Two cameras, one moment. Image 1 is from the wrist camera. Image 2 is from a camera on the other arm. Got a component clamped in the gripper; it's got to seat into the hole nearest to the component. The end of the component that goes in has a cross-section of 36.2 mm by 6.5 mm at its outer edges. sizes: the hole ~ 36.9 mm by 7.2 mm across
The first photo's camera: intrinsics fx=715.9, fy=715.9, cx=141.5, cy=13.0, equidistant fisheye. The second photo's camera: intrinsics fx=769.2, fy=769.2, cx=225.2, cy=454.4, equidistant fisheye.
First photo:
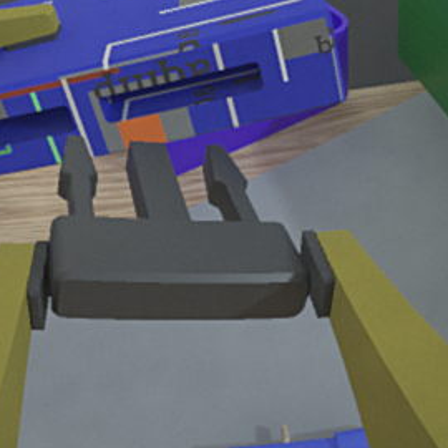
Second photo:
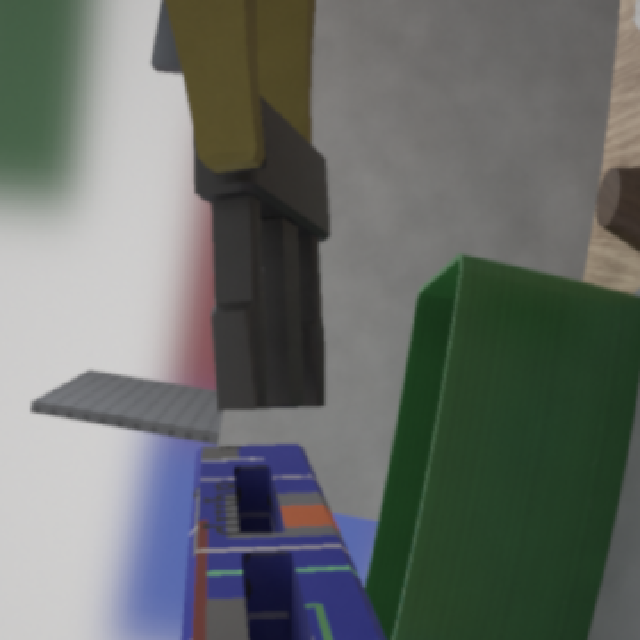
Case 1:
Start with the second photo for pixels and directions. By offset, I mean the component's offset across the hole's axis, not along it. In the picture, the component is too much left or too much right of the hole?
Too much right
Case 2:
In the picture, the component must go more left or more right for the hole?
More left
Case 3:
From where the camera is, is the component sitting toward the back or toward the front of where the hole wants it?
front
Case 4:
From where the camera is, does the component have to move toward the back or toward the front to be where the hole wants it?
back
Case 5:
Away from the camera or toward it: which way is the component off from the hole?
toward
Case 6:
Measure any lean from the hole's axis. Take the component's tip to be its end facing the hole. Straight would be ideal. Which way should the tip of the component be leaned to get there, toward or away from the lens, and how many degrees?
Away from the lens, 12°
